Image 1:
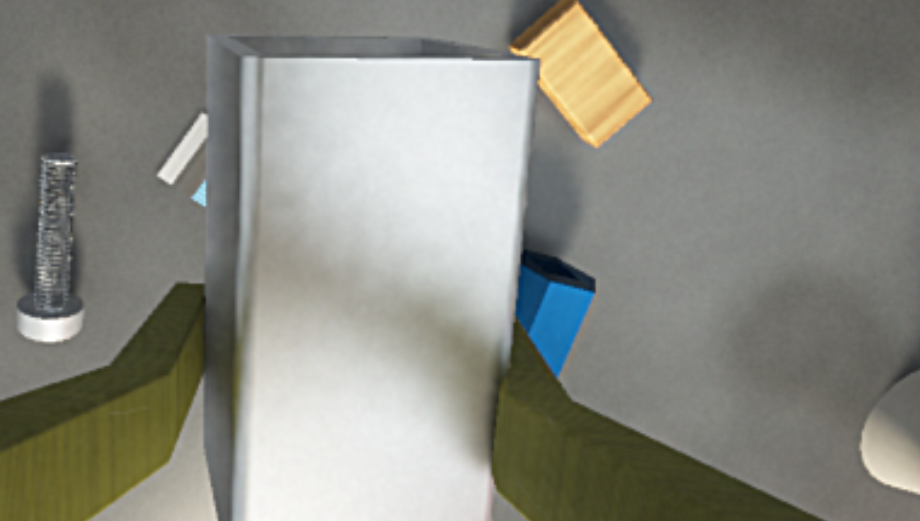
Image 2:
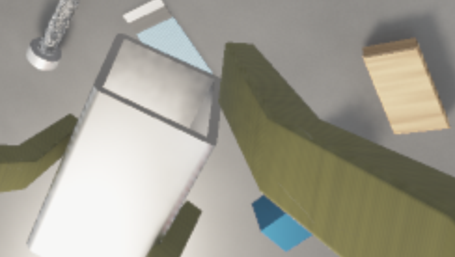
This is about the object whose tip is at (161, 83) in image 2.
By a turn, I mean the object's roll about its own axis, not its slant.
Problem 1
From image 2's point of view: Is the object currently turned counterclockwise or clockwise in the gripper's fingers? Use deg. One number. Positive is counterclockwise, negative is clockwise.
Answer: +17
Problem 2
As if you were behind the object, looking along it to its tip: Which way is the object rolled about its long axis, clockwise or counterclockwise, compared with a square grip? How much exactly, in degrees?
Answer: Clockwise, 17°
